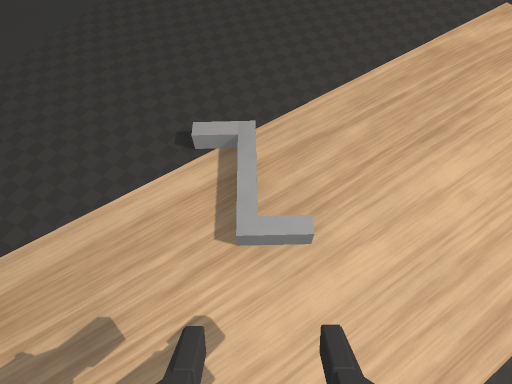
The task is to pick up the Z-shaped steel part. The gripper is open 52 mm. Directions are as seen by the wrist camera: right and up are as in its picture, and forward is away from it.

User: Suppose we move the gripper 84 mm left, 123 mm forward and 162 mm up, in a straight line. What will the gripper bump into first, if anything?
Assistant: Nothing

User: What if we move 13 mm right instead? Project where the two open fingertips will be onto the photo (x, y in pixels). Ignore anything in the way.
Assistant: (234, 340) and (349, 338)

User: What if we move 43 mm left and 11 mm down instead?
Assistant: (109, 364) and (224, 363)

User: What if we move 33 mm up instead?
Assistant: (205, 268) and (319, 267)

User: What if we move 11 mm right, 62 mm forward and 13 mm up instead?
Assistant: (237, 276) and (317, 275)
